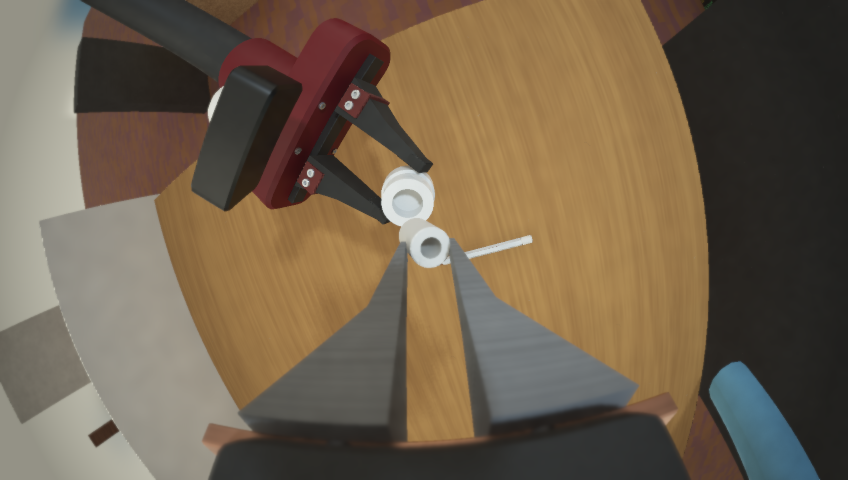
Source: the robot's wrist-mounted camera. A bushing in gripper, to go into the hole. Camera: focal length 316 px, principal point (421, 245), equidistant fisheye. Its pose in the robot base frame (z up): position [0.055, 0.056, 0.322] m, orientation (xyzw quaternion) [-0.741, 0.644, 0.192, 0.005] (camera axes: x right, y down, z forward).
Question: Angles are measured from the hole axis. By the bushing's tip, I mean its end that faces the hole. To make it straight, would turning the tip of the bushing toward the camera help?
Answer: Yes

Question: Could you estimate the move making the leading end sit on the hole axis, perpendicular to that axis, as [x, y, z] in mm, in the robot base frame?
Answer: [3.1, 4.7, 2.4]

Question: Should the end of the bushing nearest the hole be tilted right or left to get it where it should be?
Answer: right

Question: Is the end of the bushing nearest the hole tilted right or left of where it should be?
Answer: left

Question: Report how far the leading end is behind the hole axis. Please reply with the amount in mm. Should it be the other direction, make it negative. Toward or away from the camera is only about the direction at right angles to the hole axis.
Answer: +4

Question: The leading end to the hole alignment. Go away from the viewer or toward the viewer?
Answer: Toward

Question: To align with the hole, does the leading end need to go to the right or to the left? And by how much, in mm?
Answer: Left, 5 mm

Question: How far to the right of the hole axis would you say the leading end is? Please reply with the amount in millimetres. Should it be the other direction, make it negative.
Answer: +5

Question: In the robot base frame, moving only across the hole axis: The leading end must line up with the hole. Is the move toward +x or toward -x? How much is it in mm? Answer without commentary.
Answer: +x, 3 mm

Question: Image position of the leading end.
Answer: (416, 235)

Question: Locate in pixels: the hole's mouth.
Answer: (407, 203)

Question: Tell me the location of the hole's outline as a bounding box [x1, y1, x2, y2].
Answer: [392, 189, 423, 217]

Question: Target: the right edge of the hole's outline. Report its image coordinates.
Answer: (423, 204)

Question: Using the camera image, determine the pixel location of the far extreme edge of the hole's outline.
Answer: (407, 217)

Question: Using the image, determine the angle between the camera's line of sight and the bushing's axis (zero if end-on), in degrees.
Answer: 17°

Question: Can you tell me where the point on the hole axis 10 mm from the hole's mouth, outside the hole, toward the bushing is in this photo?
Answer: (407, 210)

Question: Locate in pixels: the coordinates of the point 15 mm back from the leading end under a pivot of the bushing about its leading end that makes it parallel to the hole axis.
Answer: (416, 250)

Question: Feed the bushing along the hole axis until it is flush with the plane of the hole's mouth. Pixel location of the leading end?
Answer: (416, 209)

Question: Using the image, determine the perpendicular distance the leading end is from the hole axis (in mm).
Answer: 6 mm
